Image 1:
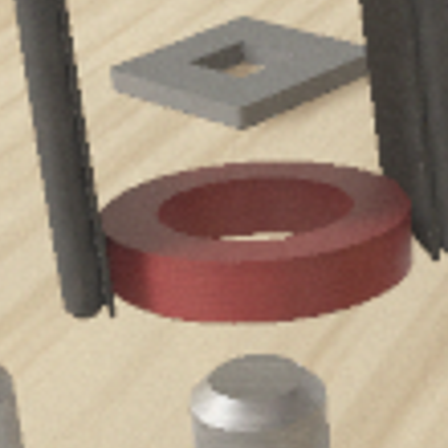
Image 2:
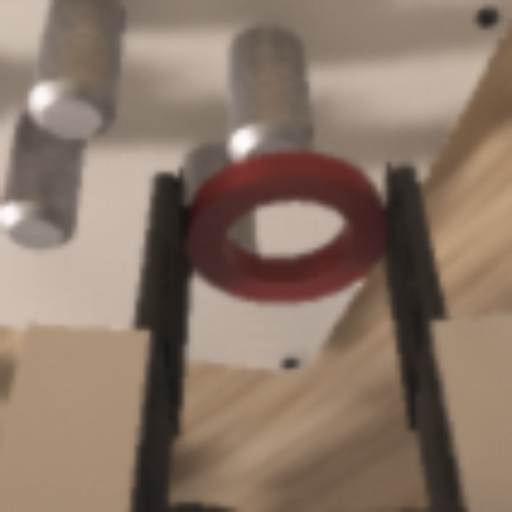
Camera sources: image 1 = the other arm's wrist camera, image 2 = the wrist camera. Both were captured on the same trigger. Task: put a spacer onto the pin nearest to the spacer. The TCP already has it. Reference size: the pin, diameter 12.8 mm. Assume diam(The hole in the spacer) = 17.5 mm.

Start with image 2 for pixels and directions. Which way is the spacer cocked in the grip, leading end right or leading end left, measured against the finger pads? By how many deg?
Hard to tell from this view: probably between 16° left and 12° right. I'd look again from closer, or from another side.

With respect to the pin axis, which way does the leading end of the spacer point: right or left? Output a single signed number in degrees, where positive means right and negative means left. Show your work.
Leading end at (284, 217)
10 mm back along its center line: (291, 265)
If it were straight, that would be at (289, 269)
The difference has a component of 3.0 px right
At about 7.52 px/mm, that's 3.0 / 7.52 = 0.4 mm
Its tail end leans asin(0.4 / 10) = 2° that way, so its leading end points left
Answer: -2

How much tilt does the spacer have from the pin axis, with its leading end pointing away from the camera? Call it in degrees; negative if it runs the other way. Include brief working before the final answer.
Leading end at (284, 217)
10 mm back along its center line: (291, 265)
If it were straight, that would be at (289, 269)
The difference has a component of 3.8 px towards the camera
At about 4.09 px/mm, that's 3.8 / 4.09 = 0.9 mm
Its tail end leans asin(0.9 / 10) = 5° that way, so its leading end points away from the camera
Answer: 5

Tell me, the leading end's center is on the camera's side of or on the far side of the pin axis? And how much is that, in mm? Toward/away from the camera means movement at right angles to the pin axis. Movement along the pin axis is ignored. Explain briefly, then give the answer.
Image 2: leading end at (284, 217), pin at (273, 158)
Image 1: leading end at (258, 267), pin at (255, 376)
Let g be the gap along the axis, d the offset away from image 2's camera, and s the offset to the right in image 2
s ≈ 1.1 mm
In image 2 it looks 9.1 mm out along the axis: 0.73 g + 0.68 d = 9.1
In image 1 it looks 9.7 mm out along the axis: 0.87 g - 0.49 d + 0.07 s = 9.7
Solving: g = 11.6 mm, d = 0.9 mm
Answer: Far side, 0.9 mm
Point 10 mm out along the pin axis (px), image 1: (246, 280)
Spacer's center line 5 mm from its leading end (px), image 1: (255, 214)
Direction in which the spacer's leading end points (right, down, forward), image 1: [0.04, 0.97, 0.24]
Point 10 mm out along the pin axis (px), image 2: (276, 206)
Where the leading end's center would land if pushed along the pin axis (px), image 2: (280, 161)
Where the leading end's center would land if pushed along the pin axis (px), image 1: (268, 379)
